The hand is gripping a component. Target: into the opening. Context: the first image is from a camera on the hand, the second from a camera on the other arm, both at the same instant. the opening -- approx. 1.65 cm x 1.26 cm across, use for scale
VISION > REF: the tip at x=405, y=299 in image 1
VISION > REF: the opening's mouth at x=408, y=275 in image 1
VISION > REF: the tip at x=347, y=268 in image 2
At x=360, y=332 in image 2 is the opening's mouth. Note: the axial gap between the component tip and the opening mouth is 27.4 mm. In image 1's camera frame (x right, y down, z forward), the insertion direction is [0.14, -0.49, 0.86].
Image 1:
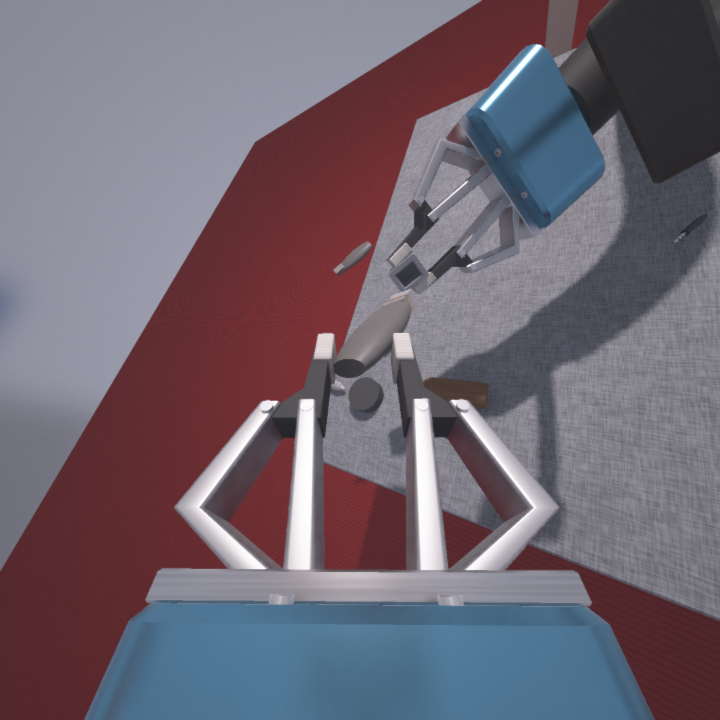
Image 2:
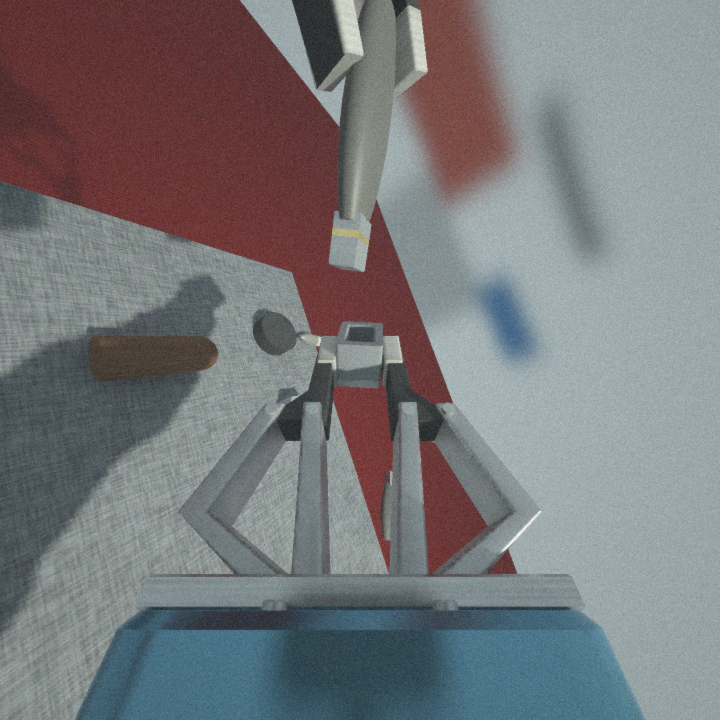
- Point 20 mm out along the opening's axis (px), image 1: x=409, y=280
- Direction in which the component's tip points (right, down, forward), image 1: [0.43, -0.55, 0.72]
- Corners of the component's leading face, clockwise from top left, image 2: x=329, y=264, x=353, y=267, x=363, y=272, x=342, y=269
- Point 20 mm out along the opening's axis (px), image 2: x=361, y=291
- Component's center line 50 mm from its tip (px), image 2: x=364, y=139
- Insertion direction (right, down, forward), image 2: [-0.02, 0.85, 0.53]
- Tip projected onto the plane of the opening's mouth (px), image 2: x=347, y=324
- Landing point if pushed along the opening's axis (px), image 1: x=404, y=289
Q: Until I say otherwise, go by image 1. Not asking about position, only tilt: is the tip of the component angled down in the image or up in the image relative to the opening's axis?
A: Up
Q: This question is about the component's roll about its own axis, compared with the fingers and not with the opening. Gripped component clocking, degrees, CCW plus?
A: +28°
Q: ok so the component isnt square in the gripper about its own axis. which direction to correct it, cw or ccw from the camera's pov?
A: cw
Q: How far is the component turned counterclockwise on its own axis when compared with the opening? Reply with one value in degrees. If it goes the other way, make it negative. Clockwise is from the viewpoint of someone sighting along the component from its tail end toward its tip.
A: -15
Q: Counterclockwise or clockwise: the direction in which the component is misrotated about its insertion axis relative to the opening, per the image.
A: clockwise
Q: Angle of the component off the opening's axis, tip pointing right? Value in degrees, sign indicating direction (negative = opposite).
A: 18
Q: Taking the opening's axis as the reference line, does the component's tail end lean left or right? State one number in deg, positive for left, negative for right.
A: 18
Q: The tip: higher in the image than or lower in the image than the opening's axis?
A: Lower
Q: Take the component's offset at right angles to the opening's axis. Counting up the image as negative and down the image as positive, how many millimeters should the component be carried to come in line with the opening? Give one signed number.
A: -11.7 mm
